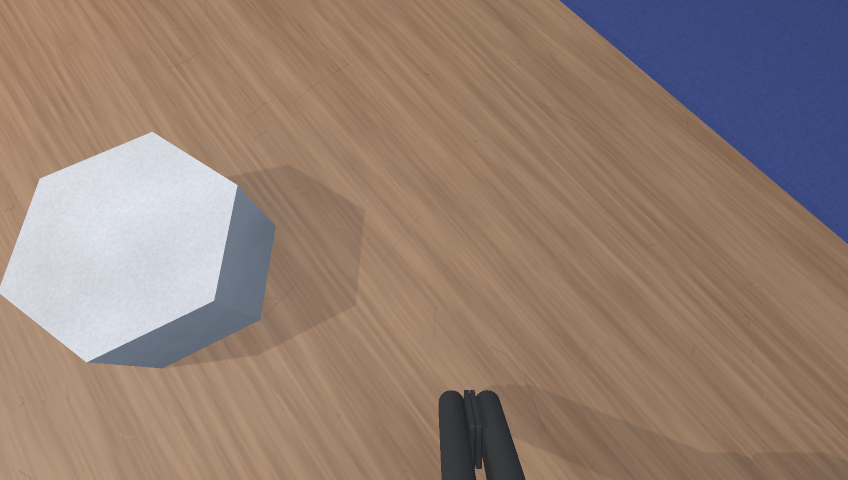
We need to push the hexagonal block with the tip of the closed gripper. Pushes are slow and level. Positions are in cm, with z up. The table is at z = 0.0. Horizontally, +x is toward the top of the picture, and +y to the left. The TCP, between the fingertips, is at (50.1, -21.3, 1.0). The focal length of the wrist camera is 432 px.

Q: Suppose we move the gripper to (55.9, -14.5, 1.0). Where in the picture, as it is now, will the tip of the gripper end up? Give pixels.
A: (235, 199)

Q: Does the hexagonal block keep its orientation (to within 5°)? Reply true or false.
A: false
